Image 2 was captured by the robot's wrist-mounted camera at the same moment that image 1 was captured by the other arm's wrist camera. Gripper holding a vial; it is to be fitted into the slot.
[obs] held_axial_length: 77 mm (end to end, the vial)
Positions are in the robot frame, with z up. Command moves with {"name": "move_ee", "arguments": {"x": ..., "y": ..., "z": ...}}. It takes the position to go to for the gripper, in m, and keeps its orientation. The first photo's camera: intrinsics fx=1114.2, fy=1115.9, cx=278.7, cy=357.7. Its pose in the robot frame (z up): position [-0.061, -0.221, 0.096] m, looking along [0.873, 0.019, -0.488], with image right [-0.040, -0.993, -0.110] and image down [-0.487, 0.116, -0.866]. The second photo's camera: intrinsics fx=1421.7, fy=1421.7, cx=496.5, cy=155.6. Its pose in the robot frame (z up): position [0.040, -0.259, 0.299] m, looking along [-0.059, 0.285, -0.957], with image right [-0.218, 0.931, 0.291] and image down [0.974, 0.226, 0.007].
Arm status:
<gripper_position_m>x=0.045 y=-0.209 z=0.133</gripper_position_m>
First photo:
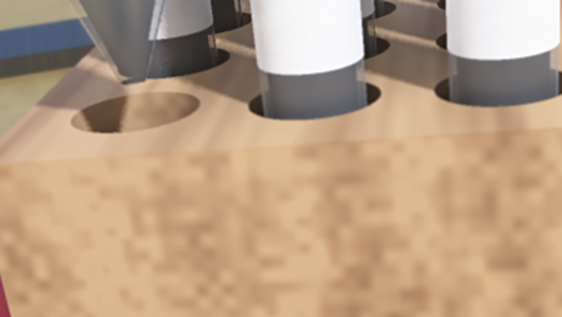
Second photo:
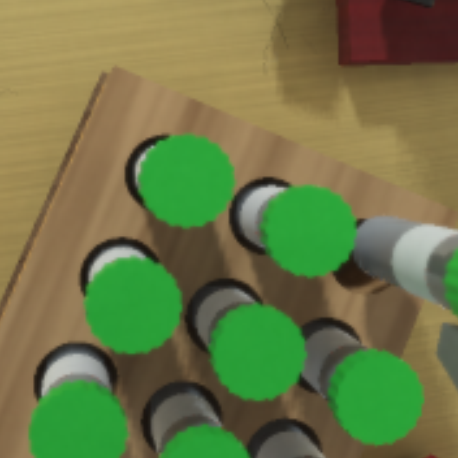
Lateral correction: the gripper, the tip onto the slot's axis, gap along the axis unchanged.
{"name": "move_ee", "arguments": {"x": 0.047, "y": -0.208, "z": 0.133}}
